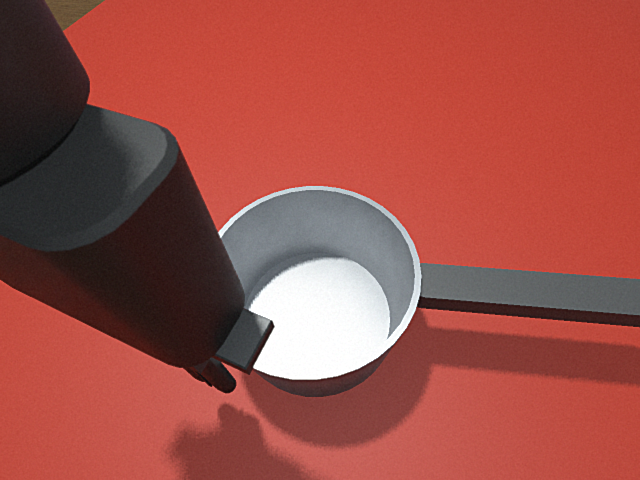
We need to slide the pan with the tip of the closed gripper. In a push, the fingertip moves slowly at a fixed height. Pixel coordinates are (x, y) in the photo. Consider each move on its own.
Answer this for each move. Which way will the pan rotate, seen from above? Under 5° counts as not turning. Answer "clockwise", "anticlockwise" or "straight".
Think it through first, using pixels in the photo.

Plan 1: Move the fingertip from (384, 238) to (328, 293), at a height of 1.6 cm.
Center of mass: (327, 299)
Looking along the push, its line passes 0.7 cm right of the center of mass.
Pushing on the right turns it counterclockwise.
Answer: anticlockwise

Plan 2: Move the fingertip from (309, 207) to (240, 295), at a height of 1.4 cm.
Center of mass: (327, 299)
Looking along the push, its line passes 5.9 cm right of the center of mass.
Pushing on the right turns it counterclockwise.
Answer: anticlockwise

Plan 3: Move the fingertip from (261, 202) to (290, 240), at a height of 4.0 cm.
Center of mass: (327, 299)
Looking along the push, its line passes 0.1 cm left of the center of mass.
That leaves almost no lever to turn it.
Answer: straight

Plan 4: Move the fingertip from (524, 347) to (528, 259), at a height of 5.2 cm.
Center of mass: (327, 299)
Looking along the push, its line passes 11.2 cm right of the center of mass.
Pushing on the right turns it counterclockwise.
Answer: anticlockwise

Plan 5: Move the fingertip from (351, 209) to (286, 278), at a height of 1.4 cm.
Center of mass: (327, 299)
Looking along the push, its line passes 3.9 cm right of the center of mass.
Pushing on the right turns it counterclockwise.
Answer: anticlockwise

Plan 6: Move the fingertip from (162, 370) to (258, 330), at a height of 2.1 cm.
Center of mass: (327, 299)
Looking along the push, its line passes 0.2 cm left of the center of mass.
That leaves almost no lever to turn it.
Answer: straight

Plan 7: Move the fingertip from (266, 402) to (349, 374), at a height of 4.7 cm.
Center of mass: (327, 299)
Looking along the push, its line passes 5.4 cm right of the center of mass.
Pushing on the right turns it counterclockwise.
Answer: anticlockwise

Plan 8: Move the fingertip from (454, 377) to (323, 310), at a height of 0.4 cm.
Center of mass: (327, 299)
Looking along the push, its line passes 0.1 cm right of the center of mass.
That leaves almost no lever to turn it.
Answer: straight
